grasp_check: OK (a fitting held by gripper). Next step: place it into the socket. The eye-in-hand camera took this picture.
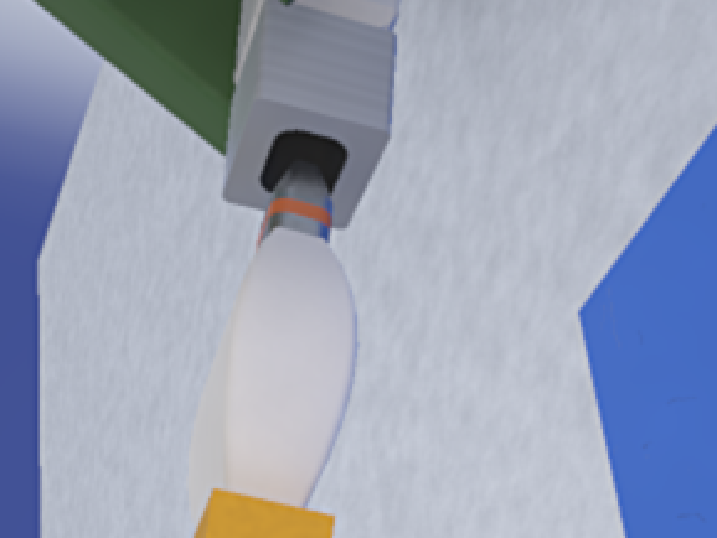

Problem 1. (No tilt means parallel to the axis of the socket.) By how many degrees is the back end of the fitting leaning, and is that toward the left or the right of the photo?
2.7°, toward the left.

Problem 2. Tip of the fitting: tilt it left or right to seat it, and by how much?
Left by 2.7°

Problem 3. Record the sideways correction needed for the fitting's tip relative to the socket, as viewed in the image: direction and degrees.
Left, 2.7°
